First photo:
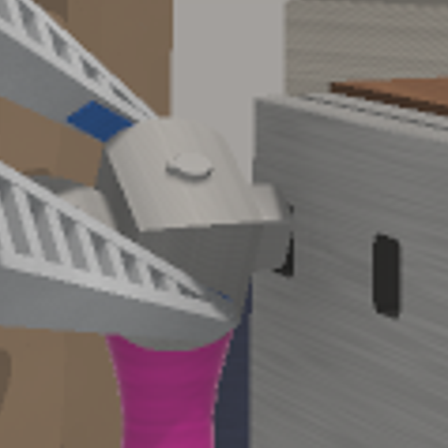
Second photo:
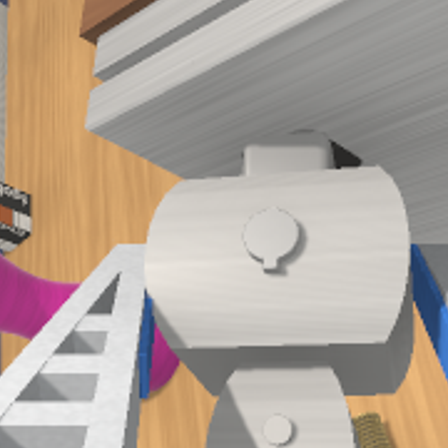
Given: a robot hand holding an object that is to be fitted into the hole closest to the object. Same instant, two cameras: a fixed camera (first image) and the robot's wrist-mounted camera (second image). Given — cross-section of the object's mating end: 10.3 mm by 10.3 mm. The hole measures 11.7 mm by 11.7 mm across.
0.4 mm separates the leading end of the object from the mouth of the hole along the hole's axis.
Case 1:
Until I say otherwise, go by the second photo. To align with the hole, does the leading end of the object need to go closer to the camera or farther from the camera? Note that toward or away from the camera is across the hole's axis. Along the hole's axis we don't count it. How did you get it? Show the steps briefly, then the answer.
The second photo: leading end at [291, 155], hole at [301, 159]
The first photo: leading end at [280, 225], hole at [282, 238]
Let g be the gap along the axis, d the offset away from the second photo's camera, and s the offset to the right in the second photo
s ≈ -1.3 mm
In the second photo it looks -0.4 mm out along the axis: 0.88 g + 0.47 d = -0.4
In the first photo it looks -2.1 mm across the axis (down is positive): 0.66 d + 0.75 s = -2.1
Solving: g = 0.5 mm, d = -1.7 mm
=> Farther
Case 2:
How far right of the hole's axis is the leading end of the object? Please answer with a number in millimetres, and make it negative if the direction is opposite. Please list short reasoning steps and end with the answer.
Leading end at [291, 155], hole at [301, 159]
Gap along the axis ≈ 0.4 mm
Pushed straight in, it lands at [291, 152]
Its miss has a component of 10.9 px left
Scale that way ≈ 8.11 px/mm
Offset = 10.9 / 8.11 = 1.3 mm
=> -1.3
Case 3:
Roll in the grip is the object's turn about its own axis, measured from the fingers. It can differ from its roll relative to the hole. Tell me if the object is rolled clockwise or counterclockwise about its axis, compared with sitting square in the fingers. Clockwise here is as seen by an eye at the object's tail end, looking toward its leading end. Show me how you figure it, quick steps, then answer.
Across its leading end, its midline runs from [252, 158] to [331, 152]
Square in the fingers, that would run from [251, 153] to [330, 156]
So it's rolled about 13° counterclockwise
=> Counterclockwise
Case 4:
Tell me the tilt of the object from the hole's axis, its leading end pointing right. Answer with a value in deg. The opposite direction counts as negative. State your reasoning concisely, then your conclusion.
Leading end at [291, 155]
30 mm back along its center line: [289, 394]
If it were straight, that would be at [279, 396]
The difference has a component of 9.5 px right
At about 9.19 px/mm, that's 9.5 / 9.19 = 1.0 mm
Its tail end leans asin(1.0 / 30) = 2° that way, so its leading end points left
=> -2
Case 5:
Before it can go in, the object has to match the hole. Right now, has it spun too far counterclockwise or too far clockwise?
clockwise
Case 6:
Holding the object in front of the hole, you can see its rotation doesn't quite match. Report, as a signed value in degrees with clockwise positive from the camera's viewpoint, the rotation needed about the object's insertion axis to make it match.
-32 degrees
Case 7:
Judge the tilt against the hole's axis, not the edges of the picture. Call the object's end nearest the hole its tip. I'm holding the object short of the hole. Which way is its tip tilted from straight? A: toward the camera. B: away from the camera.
B
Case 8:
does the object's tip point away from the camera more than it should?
yes
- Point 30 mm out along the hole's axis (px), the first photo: [94, 251]
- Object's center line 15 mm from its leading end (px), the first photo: [189, 232]
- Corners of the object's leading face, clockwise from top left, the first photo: [277, 182], [295, 220], [283, 268], [265, 230]
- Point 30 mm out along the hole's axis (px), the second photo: [291, 396]
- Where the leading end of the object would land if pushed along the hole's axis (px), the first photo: [283, 225]
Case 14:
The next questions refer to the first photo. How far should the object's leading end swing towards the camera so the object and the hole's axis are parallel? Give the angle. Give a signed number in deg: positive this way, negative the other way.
3
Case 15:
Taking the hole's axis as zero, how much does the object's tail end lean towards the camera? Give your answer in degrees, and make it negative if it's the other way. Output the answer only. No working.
3
